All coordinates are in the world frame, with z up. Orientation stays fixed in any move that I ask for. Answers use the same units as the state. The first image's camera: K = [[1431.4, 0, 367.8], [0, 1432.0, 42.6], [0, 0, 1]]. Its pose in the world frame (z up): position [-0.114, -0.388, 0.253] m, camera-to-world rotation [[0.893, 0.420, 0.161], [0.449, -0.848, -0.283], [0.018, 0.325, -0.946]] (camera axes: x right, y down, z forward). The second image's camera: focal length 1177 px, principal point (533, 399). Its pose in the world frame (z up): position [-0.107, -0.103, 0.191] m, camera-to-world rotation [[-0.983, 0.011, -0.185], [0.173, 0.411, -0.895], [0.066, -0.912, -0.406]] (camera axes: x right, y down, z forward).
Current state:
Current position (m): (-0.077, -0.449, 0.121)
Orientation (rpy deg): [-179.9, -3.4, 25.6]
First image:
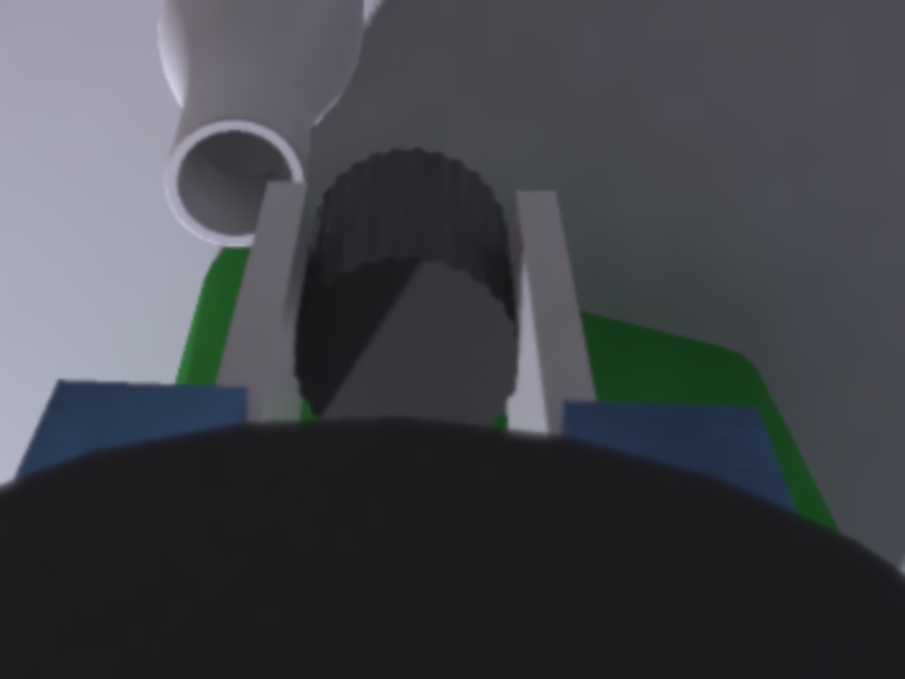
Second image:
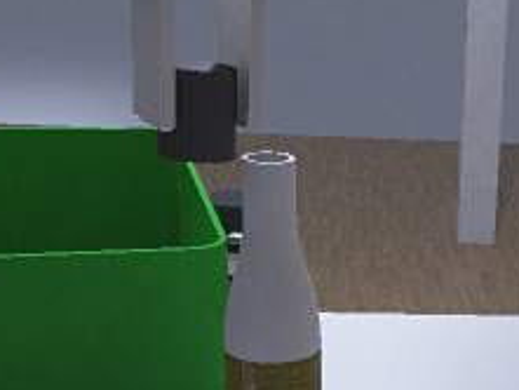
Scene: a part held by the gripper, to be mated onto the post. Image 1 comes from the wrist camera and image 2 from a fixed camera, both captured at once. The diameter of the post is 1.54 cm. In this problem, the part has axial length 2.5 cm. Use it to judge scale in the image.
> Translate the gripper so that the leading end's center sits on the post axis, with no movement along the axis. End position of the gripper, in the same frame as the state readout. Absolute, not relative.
(-0.097, -0.452, 0.121)
